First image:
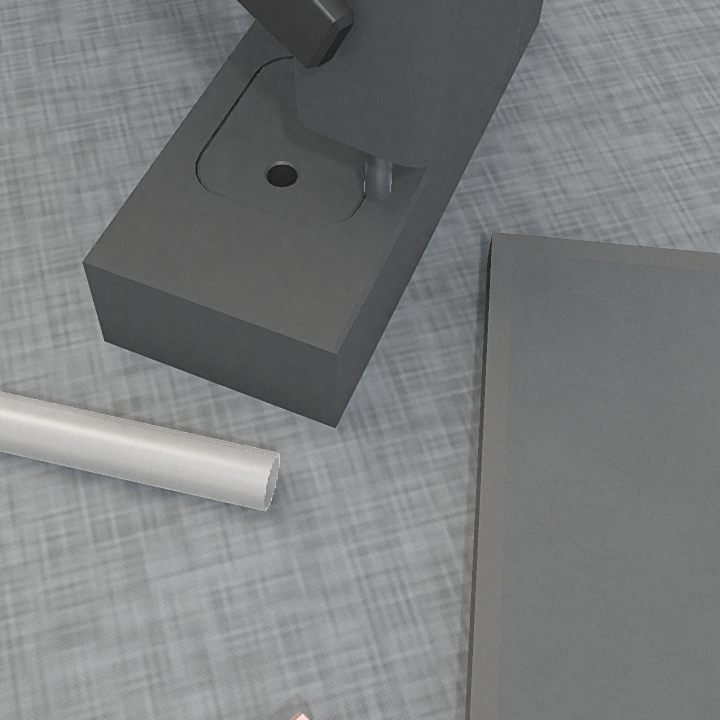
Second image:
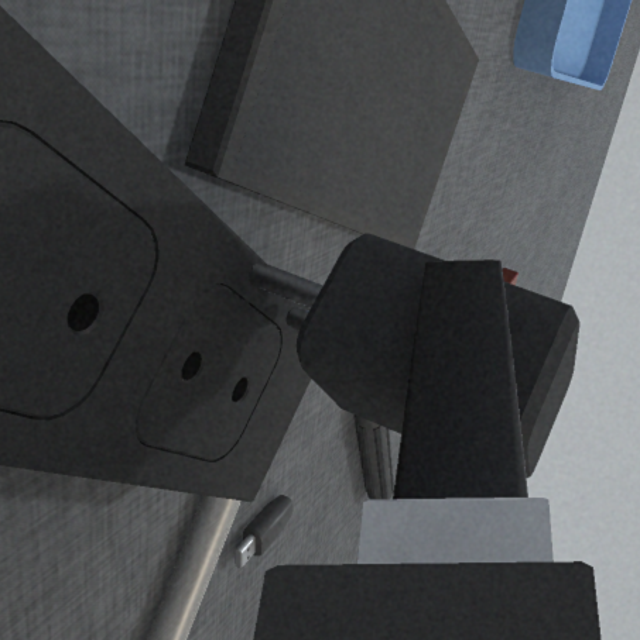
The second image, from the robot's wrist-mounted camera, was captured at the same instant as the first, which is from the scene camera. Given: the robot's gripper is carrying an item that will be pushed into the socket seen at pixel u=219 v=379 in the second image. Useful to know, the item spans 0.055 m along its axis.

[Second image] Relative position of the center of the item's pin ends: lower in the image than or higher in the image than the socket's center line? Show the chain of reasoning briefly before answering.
Tip at x=274, y=295, socket at x=219, y=379
Gap along the axis ≈ 2.6 mm
Pushed straight in, it lands at x=262, y=291
Its miss has a component of 97.9 px toward the top of the picture
Scale that way ≈ 5.5 px/mm
Offset = 97.9 / 5.5 = 17.8 mm
=> higher
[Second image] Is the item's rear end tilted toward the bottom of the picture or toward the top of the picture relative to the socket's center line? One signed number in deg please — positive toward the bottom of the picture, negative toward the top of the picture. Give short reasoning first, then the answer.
Tip at x=274, y=295
50 mm back along its center line: x=526, y=394
If it were straight, that would be at x=527, y=392
The difference has a component of 3.0 px toward the bottom of the picture
At about 5.89 px/mm, that's 3.0 / 5.89 = 0.5 mm
Its rear end leans asin(0.5 / 50) = 1° that way, so its tip points toward the top of the picture
=> 1
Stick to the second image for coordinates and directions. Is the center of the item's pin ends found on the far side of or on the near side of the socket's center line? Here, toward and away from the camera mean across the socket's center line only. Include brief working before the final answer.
The second image: tip at x=274, y=295, socket at x=219, y=379
The first image: tip at x=403, y=156, socket at x=305, y=136
Let g be the gap along the axis, d the offset away from the second image's camera, and s the offset downward in the second image
s ≈ -17.8 mm
In the second image it looks 2.4 mm out along the axis: 0.87 g + 0.48 d + 0.04 s = 2.4
In the first image it looks -3.3 mm out along the axis: 0.7 g - 0.67 d + 0.23 s = -3.3
Solving: g = 2.7 mm, d = 1.6 mm
=> far side
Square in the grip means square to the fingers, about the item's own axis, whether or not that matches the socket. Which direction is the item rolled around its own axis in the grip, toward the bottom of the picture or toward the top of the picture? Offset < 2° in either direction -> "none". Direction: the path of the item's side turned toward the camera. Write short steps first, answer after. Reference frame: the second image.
Across its tip, its midline runs from x=268, y=305 to x=279, y=286
Square in the fingers, that would run from x=267, y=303 to x=280, y=288
So it's rolled about 17° toward the bottom of the picture
=> down
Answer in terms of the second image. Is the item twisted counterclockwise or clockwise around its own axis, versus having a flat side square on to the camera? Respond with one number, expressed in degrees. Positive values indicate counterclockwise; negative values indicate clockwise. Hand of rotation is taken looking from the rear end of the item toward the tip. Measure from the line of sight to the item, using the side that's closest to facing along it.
-15
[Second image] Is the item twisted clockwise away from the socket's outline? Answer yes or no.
Yes
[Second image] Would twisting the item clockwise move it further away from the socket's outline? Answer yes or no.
Yes
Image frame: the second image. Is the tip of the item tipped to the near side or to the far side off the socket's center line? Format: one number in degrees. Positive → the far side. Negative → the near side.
1
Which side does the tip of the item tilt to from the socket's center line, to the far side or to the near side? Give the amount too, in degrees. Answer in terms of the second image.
1° to the far side
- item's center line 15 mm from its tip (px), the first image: x=407, y=88
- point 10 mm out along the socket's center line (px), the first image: x=304, y=93
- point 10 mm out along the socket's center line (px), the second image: x=266, y=399
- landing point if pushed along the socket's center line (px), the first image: x=402, y=166
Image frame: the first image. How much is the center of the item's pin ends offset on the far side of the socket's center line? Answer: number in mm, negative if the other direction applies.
-6.3
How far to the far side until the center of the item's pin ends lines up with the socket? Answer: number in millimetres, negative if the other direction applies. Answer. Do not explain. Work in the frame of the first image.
6.3
